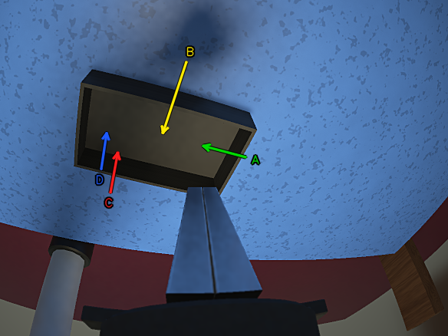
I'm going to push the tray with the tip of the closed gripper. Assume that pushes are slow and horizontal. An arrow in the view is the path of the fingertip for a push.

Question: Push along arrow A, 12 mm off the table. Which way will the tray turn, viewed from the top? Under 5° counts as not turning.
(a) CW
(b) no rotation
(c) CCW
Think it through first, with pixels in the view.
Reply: The push goes from (245, 157) to (203, 146).
In the view, it goes mostly left.
The center of mass is at (159, 135).
The push's line passes through the center of mass.
Pushing left, through the center of mass, slides it with almost no turn.
Answer: b
